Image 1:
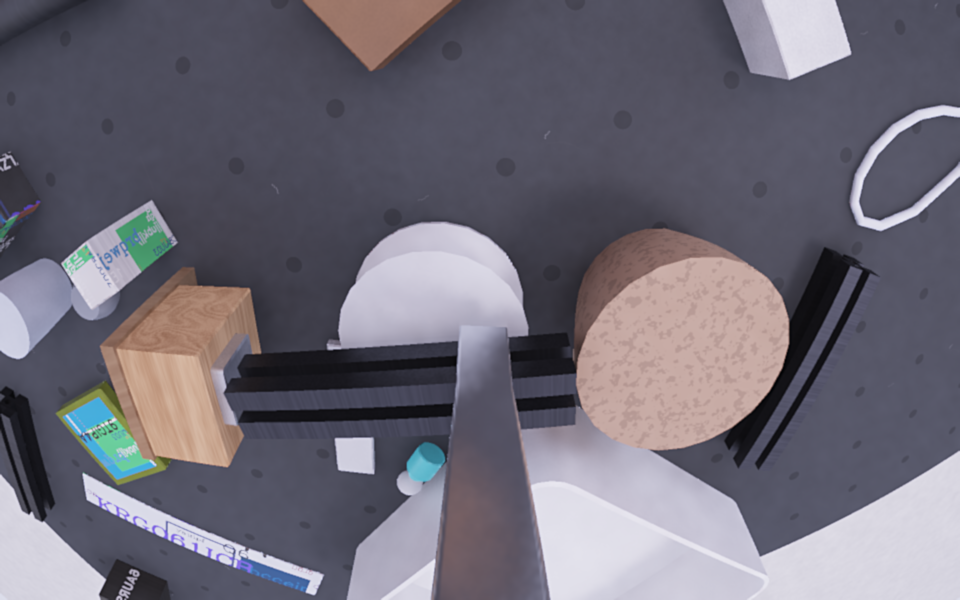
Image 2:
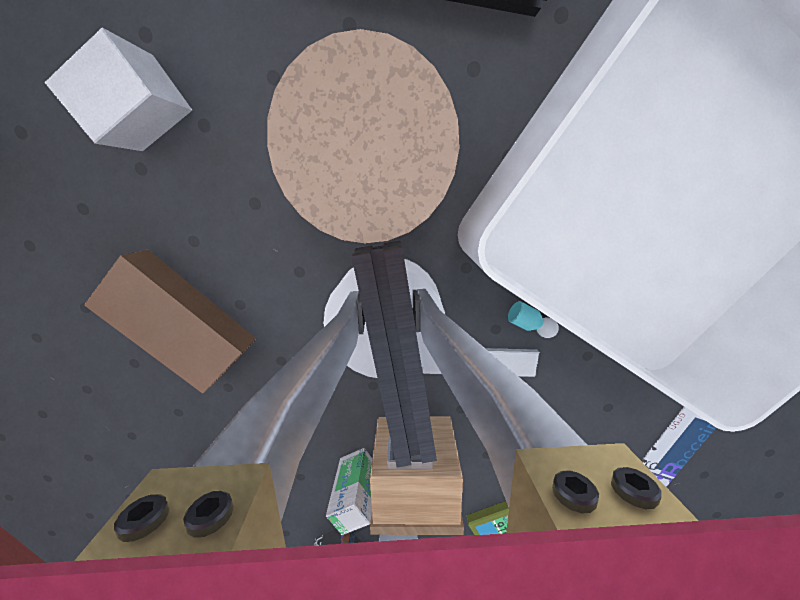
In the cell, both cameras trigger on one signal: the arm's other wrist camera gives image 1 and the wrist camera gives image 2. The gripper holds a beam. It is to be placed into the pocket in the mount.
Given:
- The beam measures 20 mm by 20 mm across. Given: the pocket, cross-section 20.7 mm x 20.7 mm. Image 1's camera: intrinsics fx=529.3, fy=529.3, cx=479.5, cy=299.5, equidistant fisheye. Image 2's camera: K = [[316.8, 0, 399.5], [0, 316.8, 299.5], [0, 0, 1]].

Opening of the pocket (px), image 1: (242, 379)
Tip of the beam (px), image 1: (244, 396)
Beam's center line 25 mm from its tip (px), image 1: (312, 394)
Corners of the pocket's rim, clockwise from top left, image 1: (247, 337), (257, 385), (237, 422), (224, 371)
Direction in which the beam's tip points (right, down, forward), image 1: [-1.00, 0.08, 0.05]
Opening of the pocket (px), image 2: (409, 444)
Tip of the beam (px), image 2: (415, 448)
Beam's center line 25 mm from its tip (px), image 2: (407, 409)
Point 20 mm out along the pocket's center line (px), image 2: (409, 413)
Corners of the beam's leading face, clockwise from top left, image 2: (395, 438), (431, 432), (437, 461), (396, 467)
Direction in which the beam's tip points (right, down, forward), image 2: [0.16, 0.93, 0.32]
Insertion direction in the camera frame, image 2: [0.02, 0.95, 0.32]
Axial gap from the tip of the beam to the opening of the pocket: 2.5 mm
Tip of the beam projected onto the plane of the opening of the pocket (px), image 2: (415, 452)
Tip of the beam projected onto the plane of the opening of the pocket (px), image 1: (237, 395)

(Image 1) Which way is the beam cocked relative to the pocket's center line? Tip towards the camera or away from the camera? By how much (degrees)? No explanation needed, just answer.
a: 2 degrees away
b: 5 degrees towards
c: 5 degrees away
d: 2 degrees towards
c

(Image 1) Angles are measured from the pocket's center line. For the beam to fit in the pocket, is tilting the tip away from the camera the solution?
No

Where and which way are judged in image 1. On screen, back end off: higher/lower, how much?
Higher, 6°

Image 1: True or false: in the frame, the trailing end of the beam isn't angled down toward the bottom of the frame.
True

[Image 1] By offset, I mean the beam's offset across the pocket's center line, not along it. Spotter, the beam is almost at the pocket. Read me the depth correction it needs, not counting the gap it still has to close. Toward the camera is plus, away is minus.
-2.8 mm
